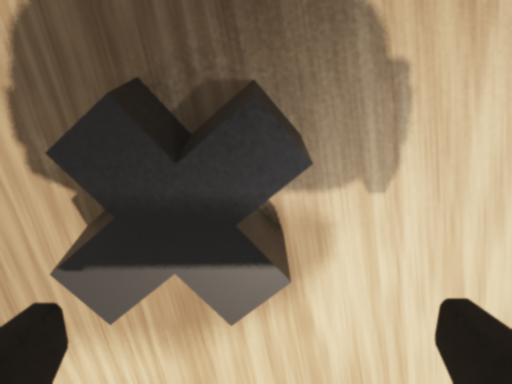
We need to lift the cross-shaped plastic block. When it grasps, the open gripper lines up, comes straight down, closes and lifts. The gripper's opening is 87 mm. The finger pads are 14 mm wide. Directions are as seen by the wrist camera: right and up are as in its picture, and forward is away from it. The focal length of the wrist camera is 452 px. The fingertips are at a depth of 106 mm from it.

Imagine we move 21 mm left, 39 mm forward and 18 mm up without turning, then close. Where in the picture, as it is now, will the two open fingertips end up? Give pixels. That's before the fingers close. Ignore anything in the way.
(51, 234) and (323, 231)

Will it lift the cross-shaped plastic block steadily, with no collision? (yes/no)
yes
